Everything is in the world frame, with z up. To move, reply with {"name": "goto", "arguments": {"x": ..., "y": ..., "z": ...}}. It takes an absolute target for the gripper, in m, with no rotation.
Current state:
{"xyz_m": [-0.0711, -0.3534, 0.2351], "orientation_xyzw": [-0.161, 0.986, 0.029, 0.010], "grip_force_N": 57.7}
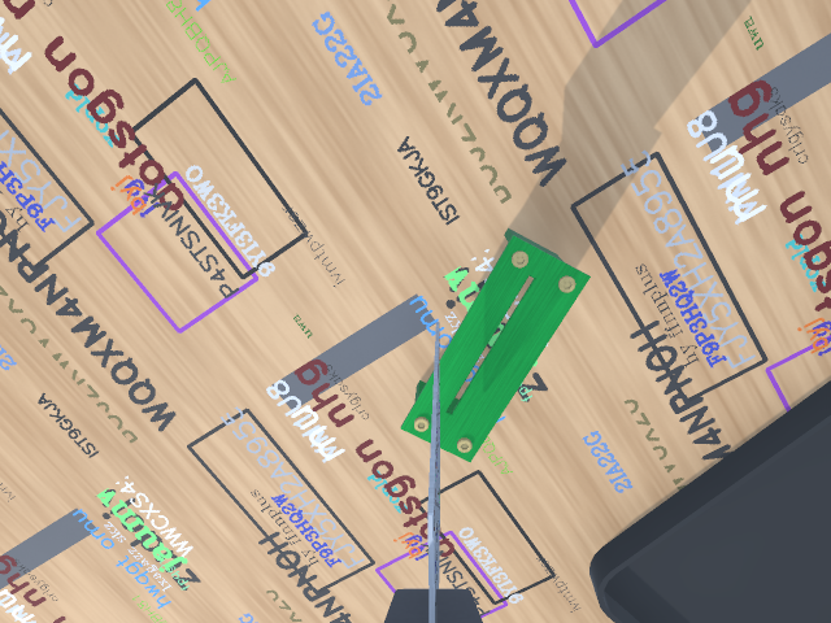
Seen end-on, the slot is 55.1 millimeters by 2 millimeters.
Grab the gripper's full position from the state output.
[-0.0711, -0.3534, 0.2351]
